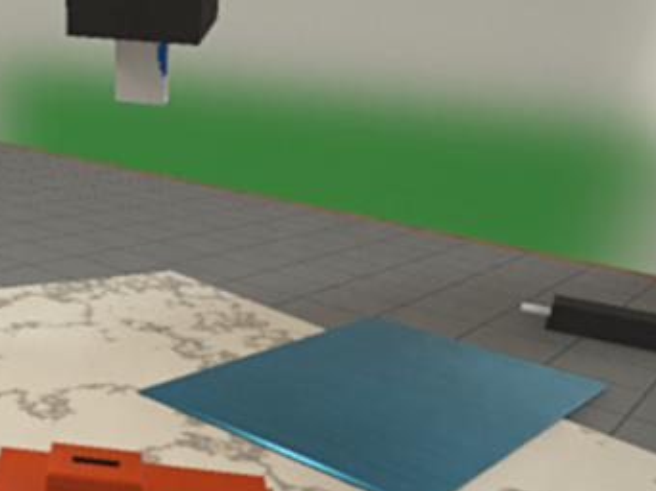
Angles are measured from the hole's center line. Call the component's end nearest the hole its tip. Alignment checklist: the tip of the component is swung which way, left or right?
right
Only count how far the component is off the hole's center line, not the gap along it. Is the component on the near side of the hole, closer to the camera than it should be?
No
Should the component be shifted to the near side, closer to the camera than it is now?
Yes
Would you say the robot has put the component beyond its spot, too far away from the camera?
Yes
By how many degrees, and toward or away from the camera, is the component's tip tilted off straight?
10 degrees, away from the camera.
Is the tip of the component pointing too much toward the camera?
No
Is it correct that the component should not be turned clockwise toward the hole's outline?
Yes
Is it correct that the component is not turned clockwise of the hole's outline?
No
